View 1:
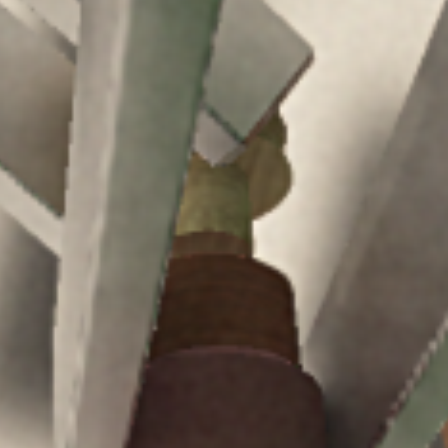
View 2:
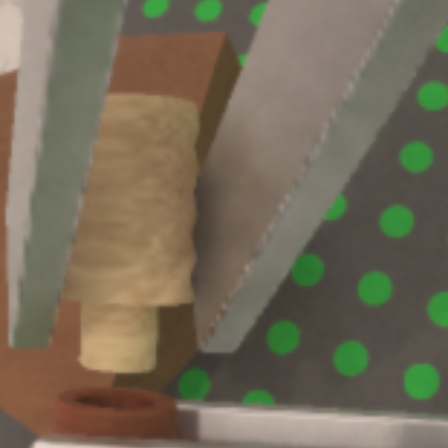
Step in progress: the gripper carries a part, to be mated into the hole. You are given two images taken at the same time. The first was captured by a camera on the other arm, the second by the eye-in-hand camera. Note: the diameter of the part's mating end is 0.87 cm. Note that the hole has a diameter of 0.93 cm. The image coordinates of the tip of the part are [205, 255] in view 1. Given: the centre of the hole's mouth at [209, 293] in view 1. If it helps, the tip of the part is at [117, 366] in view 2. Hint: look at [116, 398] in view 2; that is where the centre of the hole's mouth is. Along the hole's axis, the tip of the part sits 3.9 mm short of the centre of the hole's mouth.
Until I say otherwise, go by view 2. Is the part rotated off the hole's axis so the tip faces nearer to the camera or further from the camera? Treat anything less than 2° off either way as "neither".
neither
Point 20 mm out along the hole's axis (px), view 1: [193, 115]
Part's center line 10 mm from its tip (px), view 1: [197, 165]
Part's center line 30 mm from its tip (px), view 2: [123, 103]
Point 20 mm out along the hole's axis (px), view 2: [121, 225]
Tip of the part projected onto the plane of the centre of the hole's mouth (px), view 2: [116, 398]
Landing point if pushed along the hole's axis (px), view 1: [208, 293]
